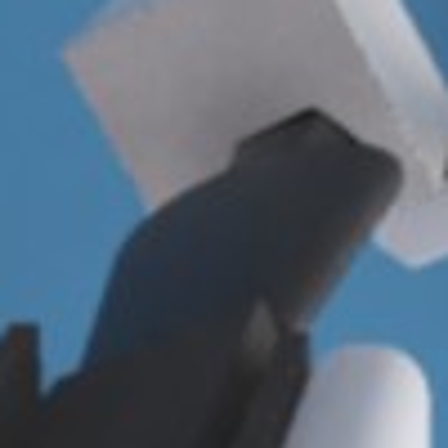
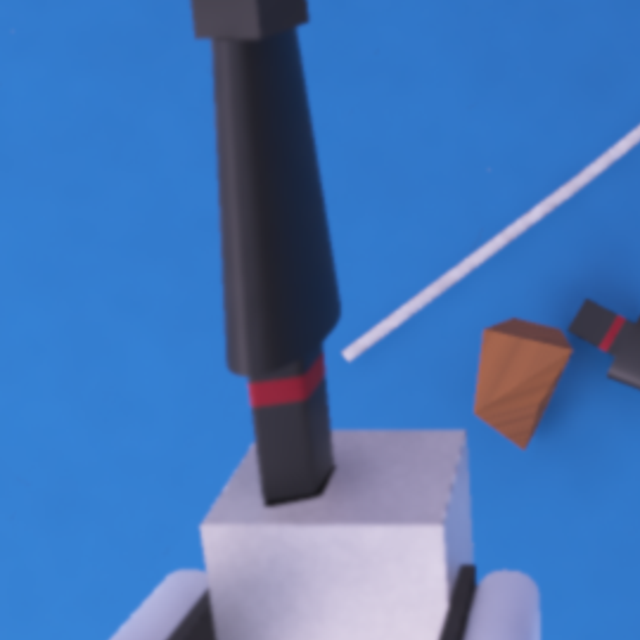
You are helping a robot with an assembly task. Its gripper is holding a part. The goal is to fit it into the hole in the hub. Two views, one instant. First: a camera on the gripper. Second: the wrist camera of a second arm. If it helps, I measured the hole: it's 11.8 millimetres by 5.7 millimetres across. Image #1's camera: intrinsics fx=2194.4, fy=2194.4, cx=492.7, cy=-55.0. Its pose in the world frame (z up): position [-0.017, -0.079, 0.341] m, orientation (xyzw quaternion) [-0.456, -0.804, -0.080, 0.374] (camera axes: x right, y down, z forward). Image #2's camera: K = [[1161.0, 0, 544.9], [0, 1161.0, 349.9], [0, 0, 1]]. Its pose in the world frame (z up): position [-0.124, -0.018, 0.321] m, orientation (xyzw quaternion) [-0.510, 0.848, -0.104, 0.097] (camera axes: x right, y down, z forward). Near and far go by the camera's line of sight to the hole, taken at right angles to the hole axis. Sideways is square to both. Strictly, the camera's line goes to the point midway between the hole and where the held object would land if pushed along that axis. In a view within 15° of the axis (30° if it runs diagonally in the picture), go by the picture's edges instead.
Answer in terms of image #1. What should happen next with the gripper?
Turn the part 4.2 degrees counterclockwise, as seen from its tail end. Then slide it straight in.
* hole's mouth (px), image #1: [290, 154]
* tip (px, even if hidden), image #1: [291, 155]
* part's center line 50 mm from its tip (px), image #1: [159, 416]
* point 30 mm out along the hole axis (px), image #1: [219, 292]
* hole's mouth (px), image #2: [303, 480]
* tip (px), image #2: [302, 477]
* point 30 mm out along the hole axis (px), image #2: [273, 196]
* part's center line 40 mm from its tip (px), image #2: [261, 85]
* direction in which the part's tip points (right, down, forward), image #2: [0.02, 0.93, 0.36]
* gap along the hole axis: 0 mm
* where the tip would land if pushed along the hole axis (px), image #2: [302, 481]
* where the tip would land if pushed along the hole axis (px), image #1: [292, 153]
